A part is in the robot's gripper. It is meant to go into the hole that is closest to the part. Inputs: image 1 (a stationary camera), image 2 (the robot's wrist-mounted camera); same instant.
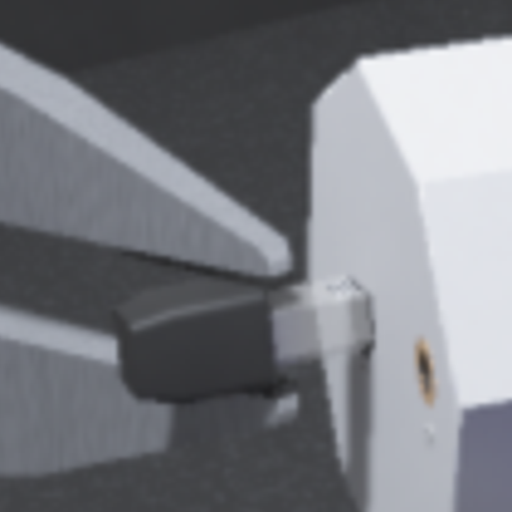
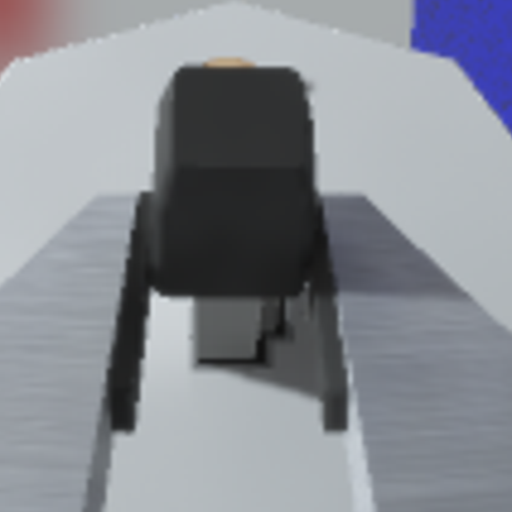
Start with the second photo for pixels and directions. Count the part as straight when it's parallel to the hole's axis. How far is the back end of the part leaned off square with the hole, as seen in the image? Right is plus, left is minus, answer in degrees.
2°

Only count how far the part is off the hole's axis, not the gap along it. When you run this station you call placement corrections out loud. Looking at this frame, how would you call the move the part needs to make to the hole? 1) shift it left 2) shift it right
2

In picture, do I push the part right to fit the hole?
Yes
